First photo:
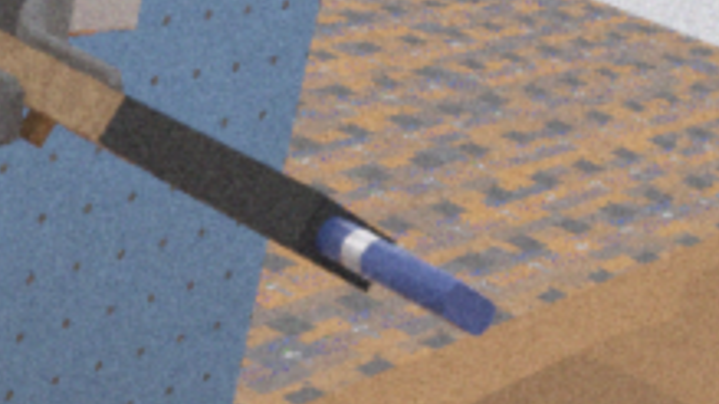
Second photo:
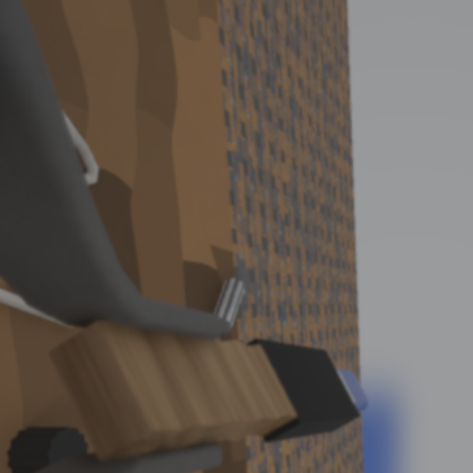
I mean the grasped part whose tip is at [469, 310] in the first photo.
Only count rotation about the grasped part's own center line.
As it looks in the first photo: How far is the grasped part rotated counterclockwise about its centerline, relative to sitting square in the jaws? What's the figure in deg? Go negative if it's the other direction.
-29
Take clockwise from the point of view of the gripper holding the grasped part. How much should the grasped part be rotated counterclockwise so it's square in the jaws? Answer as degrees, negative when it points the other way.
-29
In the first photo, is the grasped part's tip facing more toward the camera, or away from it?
Toward
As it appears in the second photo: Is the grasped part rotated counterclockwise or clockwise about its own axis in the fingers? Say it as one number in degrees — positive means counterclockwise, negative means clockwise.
29
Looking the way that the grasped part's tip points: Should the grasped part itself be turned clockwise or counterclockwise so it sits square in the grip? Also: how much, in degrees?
Clockwise, 29 deg
